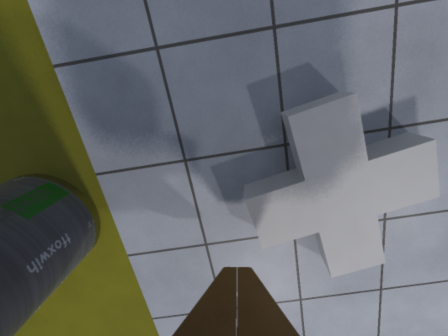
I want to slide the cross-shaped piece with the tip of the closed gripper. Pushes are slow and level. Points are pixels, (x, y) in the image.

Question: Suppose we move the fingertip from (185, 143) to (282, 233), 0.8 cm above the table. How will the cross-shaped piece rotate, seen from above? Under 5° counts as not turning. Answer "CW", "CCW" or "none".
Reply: CCW
